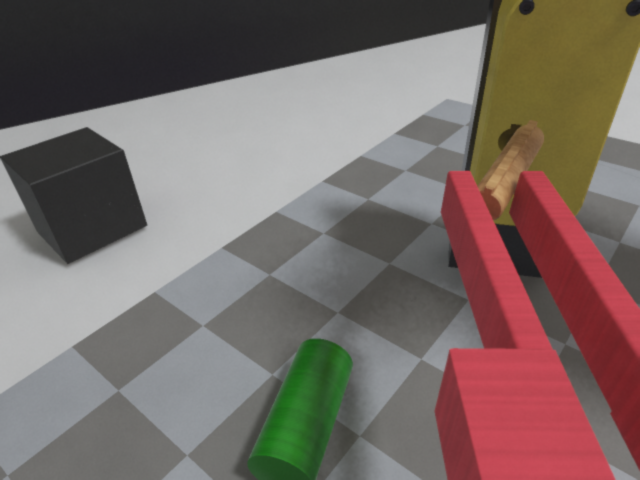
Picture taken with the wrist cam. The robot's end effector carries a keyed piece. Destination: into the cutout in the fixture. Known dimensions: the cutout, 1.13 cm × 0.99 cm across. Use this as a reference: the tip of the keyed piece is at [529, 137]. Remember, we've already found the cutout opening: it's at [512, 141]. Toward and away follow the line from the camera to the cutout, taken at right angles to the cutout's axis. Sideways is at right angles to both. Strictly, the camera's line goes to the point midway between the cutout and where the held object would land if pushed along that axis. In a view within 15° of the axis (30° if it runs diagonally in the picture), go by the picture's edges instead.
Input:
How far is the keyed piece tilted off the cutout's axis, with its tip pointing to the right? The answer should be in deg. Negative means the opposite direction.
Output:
18

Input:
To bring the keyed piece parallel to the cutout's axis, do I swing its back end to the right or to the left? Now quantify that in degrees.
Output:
18 degrees right

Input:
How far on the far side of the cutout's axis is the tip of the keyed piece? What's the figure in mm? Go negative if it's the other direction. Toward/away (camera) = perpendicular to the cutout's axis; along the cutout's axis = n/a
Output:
-11.1

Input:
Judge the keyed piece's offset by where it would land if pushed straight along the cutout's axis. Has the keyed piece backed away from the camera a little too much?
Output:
No

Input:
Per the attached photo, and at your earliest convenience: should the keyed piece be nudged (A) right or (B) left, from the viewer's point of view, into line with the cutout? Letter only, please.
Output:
B

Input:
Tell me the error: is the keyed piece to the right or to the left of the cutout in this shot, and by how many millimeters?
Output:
To the right, 5.0 millimeters

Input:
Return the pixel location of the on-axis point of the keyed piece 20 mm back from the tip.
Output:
[510, 166]

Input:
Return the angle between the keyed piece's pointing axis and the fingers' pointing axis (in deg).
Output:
31

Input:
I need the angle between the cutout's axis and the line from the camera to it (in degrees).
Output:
27

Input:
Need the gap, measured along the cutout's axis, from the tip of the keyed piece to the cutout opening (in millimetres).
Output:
22.9

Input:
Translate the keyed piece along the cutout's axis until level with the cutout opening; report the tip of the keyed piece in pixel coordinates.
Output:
[521, 108]

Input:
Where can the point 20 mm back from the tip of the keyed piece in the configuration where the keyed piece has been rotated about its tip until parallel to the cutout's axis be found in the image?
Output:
[537, 170]

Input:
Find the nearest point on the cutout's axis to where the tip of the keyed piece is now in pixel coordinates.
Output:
[518, 172]
